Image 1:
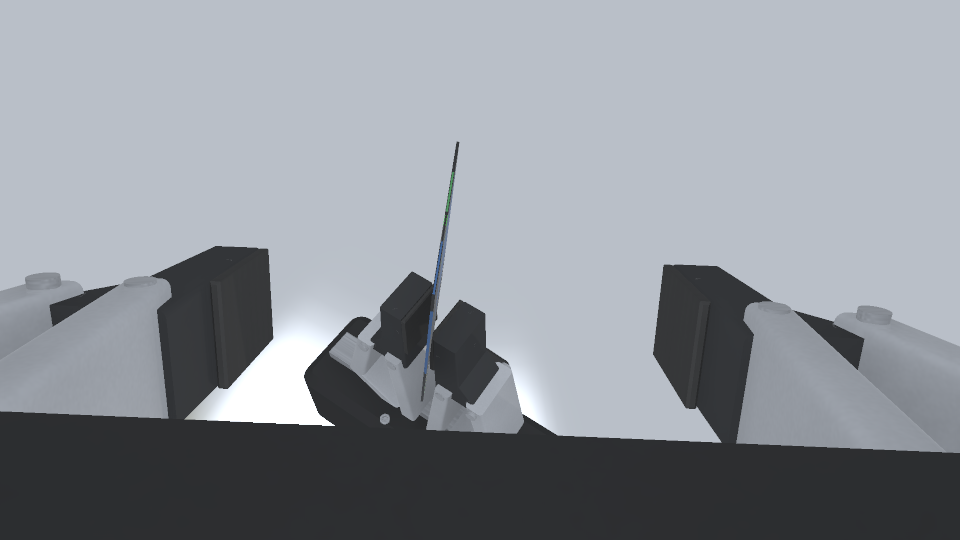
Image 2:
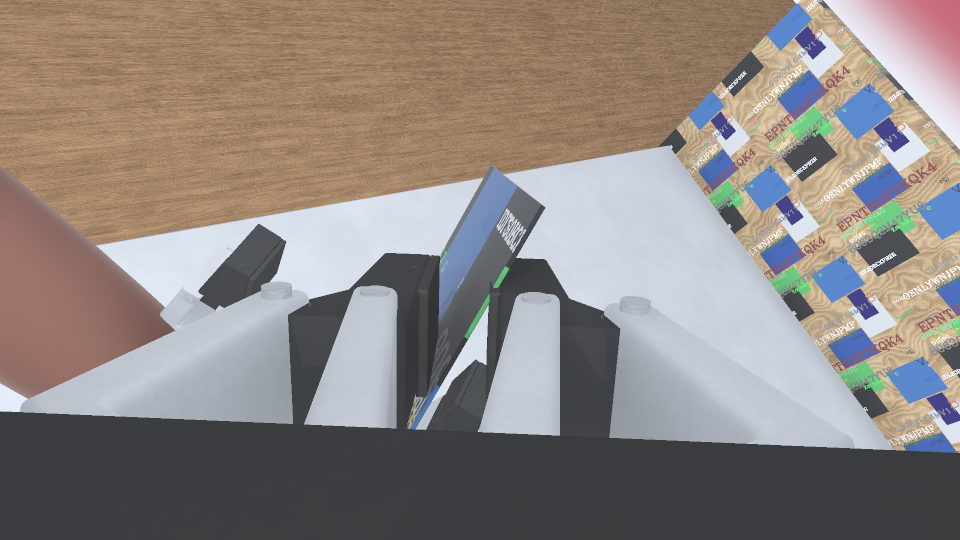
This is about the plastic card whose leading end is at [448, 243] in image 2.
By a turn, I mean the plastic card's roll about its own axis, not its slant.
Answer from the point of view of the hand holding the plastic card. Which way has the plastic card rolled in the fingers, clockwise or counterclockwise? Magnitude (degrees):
clockwise, 27.6 deg
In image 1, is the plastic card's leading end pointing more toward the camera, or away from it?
toward
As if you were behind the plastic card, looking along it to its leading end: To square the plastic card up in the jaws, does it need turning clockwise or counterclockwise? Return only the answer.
counterclockwise
